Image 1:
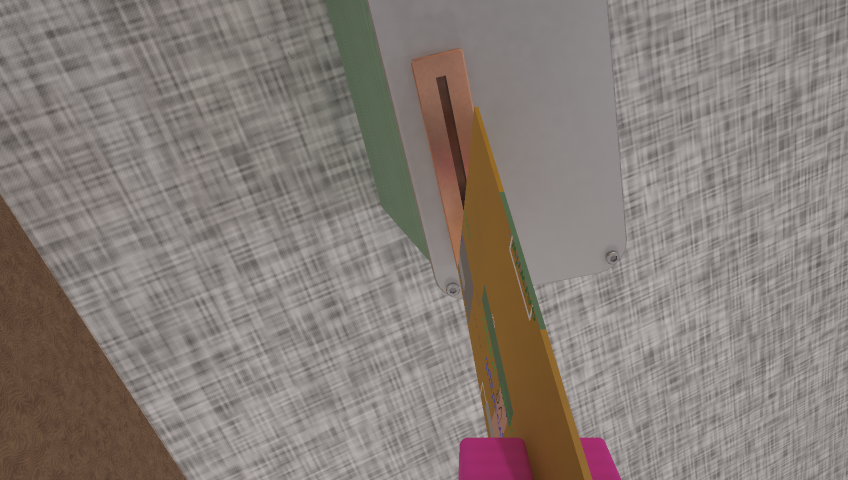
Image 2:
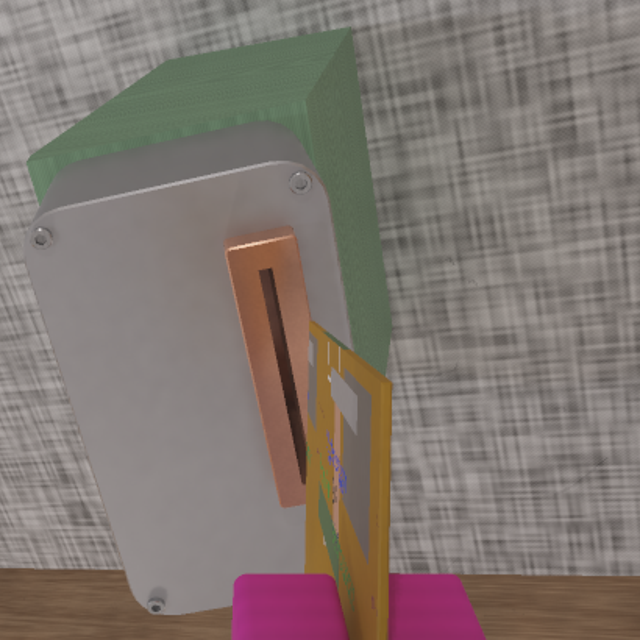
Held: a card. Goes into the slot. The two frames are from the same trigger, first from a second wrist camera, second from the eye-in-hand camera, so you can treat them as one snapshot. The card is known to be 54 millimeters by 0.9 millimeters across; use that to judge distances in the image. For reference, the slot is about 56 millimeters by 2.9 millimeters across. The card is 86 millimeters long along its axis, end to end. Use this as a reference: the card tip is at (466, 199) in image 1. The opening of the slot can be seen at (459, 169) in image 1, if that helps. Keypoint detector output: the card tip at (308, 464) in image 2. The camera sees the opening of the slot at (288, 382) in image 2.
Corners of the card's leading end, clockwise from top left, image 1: (473, 111), (477, 111), (461, 266), (457, 266)
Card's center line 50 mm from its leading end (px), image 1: (506, 377)
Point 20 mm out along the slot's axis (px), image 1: (464, 189)
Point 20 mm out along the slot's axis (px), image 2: (300, 435)
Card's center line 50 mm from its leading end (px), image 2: (336, 558)
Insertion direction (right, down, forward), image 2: [0.00, -0.39, 0.92]
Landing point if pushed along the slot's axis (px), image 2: (289, 383)
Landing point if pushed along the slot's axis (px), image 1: (459, 169)
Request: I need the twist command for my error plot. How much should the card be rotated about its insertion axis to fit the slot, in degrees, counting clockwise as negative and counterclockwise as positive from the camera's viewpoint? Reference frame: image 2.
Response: 13°
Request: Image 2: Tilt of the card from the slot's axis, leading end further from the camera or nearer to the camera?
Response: Further
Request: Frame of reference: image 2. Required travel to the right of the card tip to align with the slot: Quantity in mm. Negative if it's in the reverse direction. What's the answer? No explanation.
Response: -0.2
